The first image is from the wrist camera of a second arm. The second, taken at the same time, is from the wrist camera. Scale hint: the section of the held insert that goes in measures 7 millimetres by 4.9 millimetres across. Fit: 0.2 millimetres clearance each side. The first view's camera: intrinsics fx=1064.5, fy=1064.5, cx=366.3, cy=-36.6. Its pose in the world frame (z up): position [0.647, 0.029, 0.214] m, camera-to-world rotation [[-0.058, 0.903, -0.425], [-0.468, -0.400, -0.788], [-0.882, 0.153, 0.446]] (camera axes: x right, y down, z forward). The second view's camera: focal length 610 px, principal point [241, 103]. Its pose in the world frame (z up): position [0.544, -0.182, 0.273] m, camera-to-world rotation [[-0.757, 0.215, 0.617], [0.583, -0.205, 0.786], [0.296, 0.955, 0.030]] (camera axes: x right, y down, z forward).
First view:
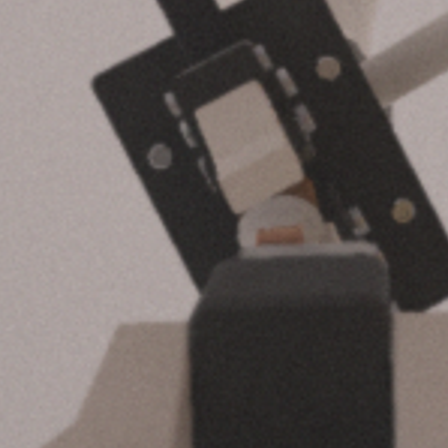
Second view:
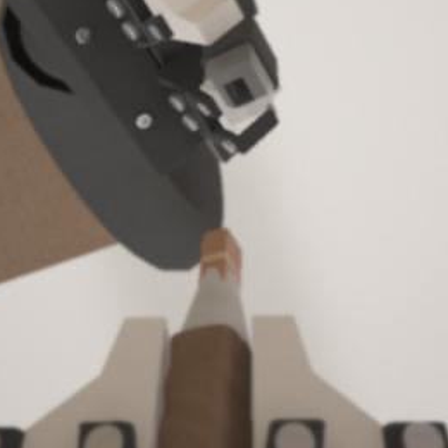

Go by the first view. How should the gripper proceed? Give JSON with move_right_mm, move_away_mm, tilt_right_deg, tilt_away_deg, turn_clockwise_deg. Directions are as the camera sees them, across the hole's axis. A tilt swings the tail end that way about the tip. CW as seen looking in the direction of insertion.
{"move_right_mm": 4.5, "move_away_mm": -7.1, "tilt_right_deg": 4, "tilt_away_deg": -5, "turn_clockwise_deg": -4}

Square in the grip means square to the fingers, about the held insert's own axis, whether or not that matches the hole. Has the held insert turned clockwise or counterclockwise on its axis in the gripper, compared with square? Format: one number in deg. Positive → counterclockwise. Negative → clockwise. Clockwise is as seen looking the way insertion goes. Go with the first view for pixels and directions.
22
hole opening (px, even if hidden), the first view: [307, 300]
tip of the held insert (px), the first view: [281, 255]
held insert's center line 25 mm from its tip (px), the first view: [280, 226]
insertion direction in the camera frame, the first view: [0.00, -0.01, -1.00]
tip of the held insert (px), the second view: [223, 242]
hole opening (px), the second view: [239, 93]
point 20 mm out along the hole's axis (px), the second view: [237, 141]
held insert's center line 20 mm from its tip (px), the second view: [215, 341]
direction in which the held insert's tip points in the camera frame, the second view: [0.04, -0.59, 0.81]
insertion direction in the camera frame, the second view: [0.02, -0.50, 0.87]
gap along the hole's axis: 40.8 mm
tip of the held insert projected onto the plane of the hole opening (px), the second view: [230, 123]
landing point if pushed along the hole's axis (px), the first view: [249, 355]
